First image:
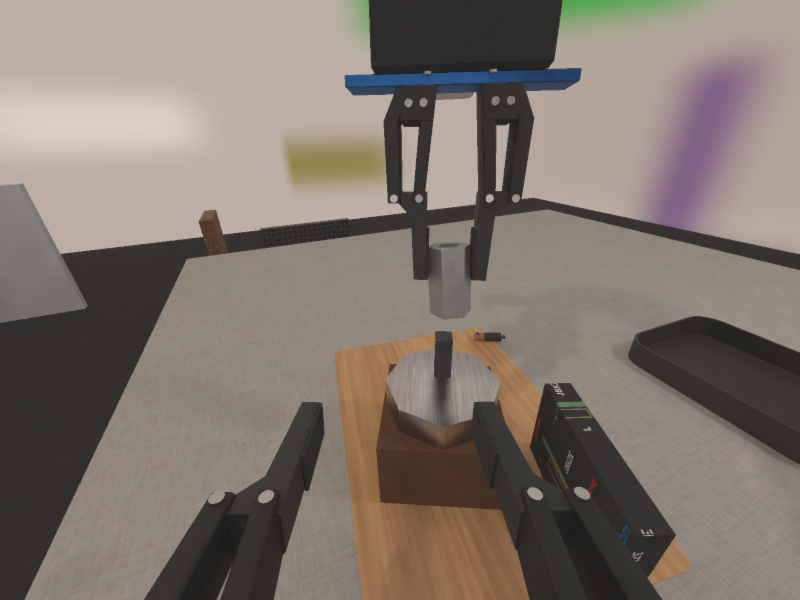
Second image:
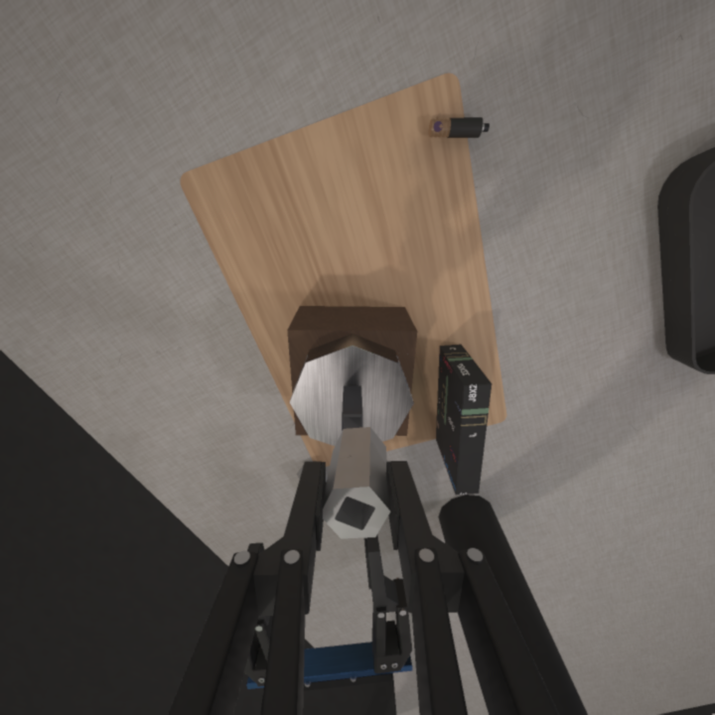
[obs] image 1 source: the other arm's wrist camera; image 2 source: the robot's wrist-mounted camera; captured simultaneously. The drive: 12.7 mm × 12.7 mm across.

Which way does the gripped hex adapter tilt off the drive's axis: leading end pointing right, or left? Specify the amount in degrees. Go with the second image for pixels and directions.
3° right

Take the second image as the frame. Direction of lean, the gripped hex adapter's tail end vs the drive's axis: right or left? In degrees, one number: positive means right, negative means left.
-3

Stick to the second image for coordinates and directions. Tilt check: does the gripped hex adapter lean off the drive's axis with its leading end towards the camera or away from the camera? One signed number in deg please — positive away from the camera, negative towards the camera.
8

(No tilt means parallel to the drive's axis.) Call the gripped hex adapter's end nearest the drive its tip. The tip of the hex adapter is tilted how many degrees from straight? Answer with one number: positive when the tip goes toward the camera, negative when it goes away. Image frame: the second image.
-8°

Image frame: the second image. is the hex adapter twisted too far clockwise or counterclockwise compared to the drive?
clockwise
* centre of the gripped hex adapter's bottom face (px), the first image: (450, 311)
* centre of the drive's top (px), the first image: (443, 334)
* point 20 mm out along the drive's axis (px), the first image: (444, 311)
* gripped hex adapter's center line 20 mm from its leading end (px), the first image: (449, 284)
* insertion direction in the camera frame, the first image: [0.02, 0.89, 0.46]
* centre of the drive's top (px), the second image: (352, 424)
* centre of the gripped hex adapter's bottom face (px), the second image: (359, 448)
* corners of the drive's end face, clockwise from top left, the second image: (343, 416), (361, 416), (361, 431), (343, 431)
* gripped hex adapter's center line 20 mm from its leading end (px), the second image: (357, 471)
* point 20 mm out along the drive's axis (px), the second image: (352, 446)
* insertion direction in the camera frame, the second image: [-0.01, -0.42, 0.91]
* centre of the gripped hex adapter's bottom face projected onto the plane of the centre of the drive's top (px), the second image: (358, 425)
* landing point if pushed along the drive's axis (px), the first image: (449, 335)
